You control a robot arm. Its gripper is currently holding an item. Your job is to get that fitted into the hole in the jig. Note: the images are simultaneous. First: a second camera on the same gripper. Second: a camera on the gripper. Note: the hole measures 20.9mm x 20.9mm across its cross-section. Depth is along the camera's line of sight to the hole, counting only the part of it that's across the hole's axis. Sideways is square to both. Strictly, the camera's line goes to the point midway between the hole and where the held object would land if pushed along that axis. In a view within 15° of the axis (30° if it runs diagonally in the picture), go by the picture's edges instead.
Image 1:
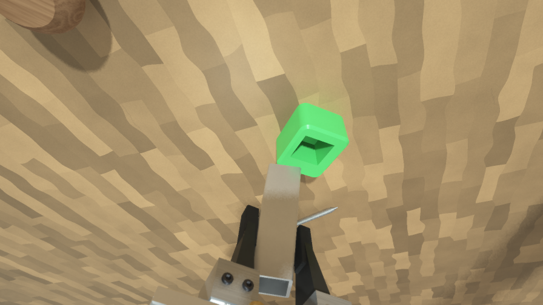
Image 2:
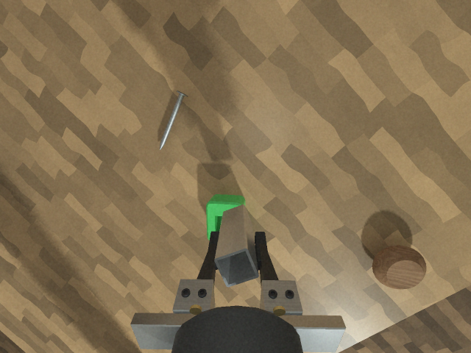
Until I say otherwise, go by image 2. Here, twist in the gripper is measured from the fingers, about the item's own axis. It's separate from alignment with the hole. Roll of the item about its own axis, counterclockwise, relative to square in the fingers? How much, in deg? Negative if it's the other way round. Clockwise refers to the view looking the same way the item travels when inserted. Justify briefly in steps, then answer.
Across its tip, its midline runs from (226, 222) to (248, 214)
Square in the fingers, that would run from (225, 218) to (249, 218)
So it's rolled about 22° counterclockwise
Final answer: 22
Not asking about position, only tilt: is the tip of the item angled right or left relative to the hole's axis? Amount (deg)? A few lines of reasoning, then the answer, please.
Tip at (237, 218)
50 mm back along its center line: (237, 249)
If it were straight, that would be at (225, 249)
The difference has a component of 10.6 px right
At about 1.56 px/mm, that's 10.6 / 1.56 = 6.8 mm
Its back end leans asin(6.8 / 50) = 8° that way, so its tip points left
Final answer: Left, 8°
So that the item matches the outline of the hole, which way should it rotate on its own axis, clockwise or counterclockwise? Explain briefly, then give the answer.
Across its tip, its midline runs from (226, 222) to (248, 214)
Matched to the hole, that would run from (225, 218) to (249, 218)
So it's rolled about 22° counterclockwise
Final answer: Clockwise
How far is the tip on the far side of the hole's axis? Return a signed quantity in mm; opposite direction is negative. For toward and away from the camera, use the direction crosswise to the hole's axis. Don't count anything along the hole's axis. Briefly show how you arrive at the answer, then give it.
Image 2: tip at (237, 218), hole at (225, 226)
Image 1: tip at (283, 176), hole at (311, 151)
Let g be the gap along the axis, d the offset away from image 2's camera, and s the offset to the right in image 2
s ≈ 6.6 mm
In image 2 it looks -10.8 mm out along the axis: 0.47 g + 0.88 d - 0.03 s = -10.8
In image 1 it looks 13.1 mm out along the axis: 0.72 g - 0.38 d - 0.58 s = 13.1
Solving: g = 13.4 mm, d = -19.2 mm
Final answer: -19.2
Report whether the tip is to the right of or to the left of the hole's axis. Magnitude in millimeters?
Right, 6.6 mm
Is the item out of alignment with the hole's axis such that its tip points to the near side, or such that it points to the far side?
Far side
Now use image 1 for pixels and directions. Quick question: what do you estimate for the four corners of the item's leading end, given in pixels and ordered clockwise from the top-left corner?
(268, 163), (301, 167), (297, 188), (267, 184)
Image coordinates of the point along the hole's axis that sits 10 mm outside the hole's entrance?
(313, 162)
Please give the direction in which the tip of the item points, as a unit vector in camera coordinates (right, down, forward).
[0.13, -0.67, 0.73]
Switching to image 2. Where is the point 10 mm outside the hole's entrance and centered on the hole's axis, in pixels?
(223, 231)
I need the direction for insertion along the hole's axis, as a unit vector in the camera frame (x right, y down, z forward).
[0.16, -0.25, 0.95]
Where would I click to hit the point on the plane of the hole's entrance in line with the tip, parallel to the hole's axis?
(239, 212)
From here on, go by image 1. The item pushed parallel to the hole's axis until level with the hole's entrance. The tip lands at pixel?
(283, 160)
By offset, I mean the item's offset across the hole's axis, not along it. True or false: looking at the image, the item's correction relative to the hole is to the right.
True
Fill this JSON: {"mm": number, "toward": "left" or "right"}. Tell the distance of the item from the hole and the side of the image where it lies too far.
{"mm": 19.3, "toward": "left"}
